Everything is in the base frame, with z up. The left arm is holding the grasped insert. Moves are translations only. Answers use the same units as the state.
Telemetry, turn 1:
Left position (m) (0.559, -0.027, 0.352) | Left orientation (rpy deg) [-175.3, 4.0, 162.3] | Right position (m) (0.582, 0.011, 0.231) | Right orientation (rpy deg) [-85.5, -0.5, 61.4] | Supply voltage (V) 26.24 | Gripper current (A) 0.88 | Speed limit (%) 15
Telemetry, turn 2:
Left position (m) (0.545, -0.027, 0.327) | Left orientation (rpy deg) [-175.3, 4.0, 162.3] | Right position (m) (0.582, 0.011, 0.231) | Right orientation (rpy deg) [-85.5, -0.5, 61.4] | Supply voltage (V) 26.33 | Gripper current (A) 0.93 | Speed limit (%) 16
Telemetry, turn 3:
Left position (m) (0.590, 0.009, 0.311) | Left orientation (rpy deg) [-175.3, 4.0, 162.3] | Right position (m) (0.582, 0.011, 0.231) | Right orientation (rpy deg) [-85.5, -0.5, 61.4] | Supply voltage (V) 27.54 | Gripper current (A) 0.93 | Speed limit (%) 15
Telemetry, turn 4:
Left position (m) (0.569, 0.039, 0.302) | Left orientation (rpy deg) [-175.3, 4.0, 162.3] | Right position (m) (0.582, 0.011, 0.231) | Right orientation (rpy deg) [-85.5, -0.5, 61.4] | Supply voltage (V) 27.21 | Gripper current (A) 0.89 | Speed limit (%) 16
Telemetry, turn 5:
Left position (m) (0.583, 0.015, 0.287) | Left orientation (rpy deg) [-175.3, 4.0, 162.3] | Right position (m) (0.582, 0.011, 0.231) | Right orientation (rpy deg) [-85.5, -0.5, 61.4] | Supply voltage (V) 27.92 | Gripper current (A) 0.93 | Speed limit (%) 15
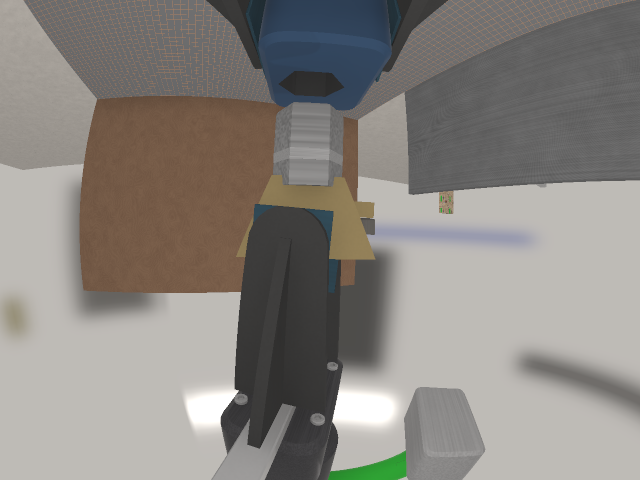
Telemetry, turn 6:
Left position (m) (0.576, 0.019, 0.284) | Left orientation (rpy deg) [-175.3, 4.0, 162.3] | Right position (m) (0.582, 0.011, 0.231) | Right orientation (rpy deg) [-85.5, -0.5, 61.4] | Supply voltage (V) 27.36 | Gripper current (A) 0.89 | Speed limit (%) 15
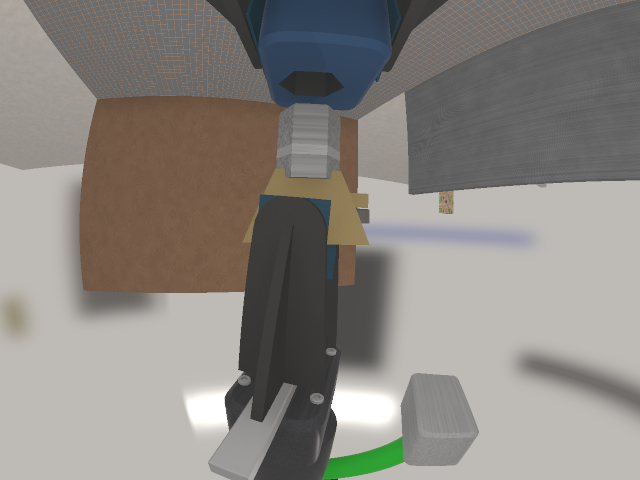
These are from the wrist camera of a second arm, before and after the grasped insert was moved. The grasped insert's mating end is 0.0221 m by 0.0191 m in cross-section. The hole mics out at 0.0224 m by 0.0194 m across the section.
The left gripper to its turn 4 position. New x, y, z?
(0.569, 0.039, 0.302)
